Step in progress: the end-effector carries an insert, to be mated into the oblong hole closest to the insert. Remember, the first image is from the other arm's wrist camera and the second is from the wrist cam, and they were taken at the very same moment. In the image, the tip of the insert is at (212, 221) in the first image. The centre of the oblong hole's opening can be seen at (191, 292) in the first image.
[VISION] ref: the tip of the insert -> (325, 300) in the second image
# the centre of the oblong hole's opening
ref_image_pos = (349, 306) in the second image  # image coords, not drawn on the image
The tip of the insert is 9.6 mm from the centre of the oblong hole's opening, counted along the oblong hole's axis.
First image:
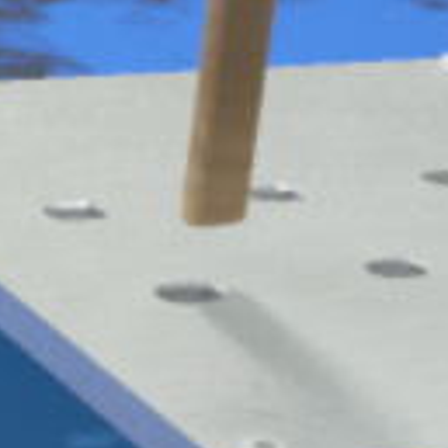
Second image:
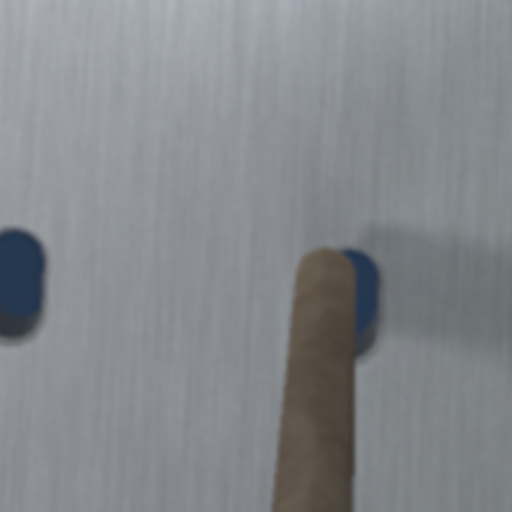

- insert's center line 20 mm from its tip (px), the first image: (230, 85)
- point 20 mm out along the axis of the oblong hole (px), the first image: (210, 160)
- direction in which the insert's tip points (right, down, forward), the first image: [-0.09, 0.88, 0.46]
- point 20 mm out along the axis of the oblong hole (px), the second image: (354, 389)
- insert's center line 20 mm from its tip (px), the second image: (320, 387)
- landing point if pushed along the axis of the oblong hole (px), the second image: (324, 265)
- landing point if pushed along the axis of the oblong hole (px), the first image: (203, 283)

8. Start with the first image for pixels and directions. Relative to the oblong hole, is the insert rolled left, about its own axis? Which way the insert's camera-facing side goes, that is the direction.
no

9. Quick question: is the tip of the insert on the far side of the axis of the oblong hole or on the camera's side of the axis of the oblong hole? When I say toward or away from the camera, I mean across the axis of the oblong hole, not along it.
far side

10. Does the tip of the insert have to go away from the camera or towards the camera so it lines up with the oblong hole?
towards

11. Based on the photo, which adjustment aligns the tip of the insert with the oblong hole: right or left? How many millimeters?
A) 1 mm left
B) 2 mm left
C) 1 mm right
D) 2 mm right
B

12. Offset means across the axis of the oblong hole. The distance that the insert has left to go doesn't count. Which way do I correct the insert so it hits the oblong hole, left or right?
left
